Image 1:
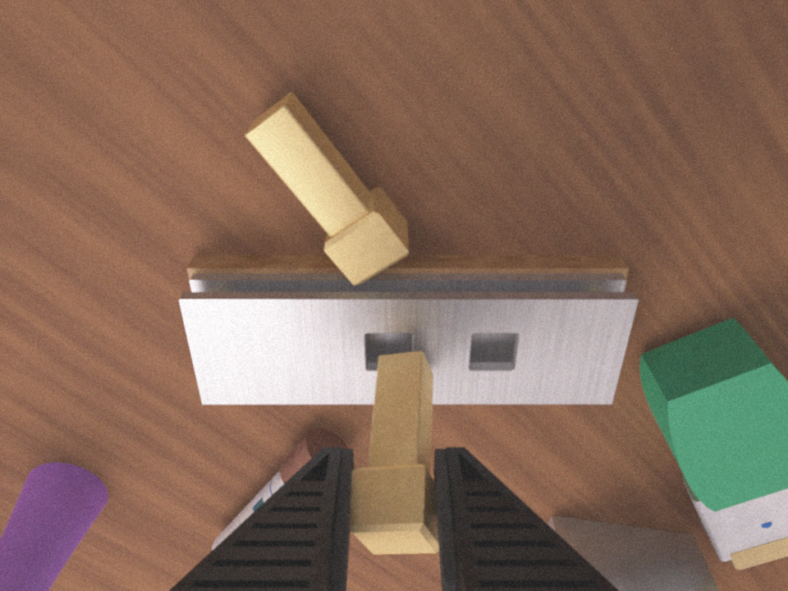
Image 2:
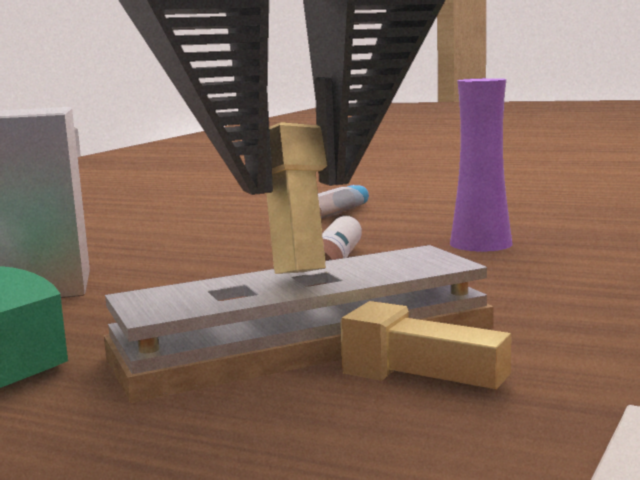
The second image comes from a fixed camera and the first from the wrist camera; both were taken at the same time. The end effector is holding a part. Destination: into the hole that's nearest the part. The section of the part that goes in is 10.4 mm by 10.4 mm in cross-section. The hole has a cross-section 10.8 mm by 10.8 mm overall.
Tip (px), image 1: (406, 365)
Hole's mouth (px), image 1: (388, 352)
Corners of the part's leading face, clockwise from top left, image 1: (377, 355), (422, 350), (434, 375), (391, 379)
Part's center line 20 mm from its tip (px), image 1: (401, 446)
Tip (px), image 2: (300, 271)
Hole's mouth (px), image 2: (316, 278)
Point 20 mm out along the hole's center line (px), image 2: (313, 207)
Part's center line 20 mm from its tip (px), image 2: (292, 199)
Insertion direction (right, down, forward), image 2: [0.04, 0.97, 0.23]
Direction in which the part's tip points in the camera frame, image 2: [0.11, 0.99, -0.09]
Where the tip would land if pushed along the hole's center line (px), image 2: (300, 279)
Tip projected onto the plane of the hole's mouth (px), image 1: (406, 359)
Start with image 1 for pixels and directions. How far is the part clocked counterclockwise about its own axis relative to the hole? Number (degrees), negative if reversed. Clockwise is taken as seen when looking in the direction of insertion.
16
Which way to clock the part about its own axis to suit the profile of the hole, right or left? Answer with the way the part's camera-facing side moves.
Right
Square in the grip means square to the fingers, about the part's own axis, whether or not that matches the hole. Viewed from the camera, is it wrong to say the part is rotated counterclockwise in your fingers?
No
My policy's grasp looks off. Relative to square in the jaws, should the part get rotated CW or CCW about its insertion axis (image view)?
CW
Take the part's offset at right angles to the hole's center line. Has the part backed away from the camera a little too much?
Yes
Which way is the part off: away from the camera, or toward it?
away
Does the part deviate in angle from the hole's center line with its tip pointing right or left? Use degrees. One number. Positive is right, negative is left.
4
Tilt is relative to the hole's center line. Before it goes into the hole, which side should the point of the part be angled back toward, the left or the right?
It should be angled back toward the left.
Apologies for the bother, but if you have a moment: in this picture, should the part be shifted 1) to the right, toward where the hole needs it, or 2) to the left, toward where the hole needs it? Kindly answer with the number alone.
2
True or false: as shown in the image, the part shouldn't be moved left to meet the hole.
False
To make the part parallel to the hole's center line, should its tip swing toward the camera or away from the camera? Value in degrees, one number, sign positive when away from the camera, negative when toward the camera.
18
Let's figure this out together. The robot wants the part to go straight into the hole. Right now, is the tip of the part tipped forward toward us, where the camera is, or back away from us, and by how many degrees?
Forward toward us, 18 degrees.
